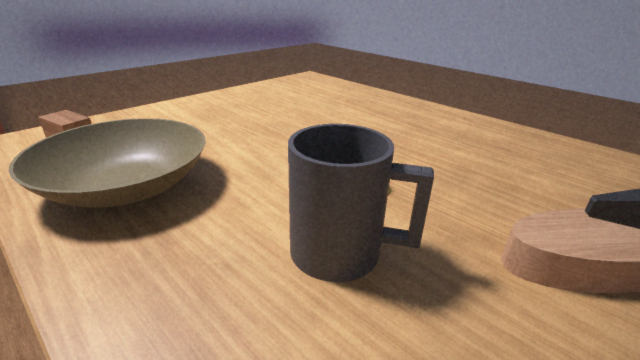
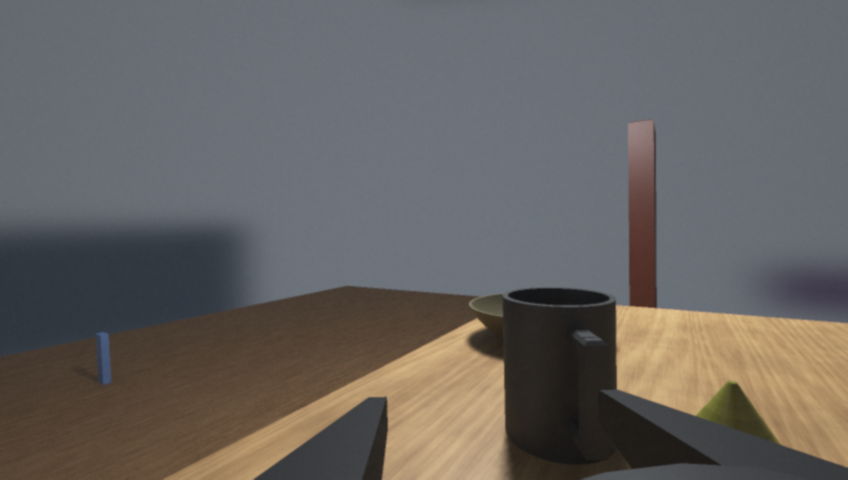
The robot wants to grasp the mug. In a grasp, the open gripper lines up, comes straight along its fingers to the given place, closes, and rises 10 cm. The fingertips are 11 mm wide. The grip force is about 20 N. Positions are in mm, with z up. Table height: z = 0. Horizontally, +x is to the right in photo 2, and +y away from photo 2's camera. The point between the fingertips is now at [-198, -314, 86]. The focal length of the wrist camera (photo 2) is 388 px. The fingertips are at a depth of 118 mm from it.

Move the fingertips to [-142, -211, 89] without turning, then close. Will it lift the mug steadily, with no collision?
No.

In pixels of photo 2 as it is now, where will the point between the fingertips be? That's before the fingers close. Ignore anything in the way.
[559, 314]

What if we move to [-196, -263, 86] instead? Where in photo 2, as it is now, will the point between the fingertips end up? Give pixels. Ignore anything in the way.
[477, 353]

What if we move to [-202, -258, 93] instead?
[462, 332]

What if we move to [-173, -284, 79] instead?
[545, 387]

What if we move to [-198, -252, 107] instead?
[468, 300]

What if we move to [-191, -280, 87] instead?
[495, 363]

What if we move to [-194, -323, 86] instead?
[514, 423]
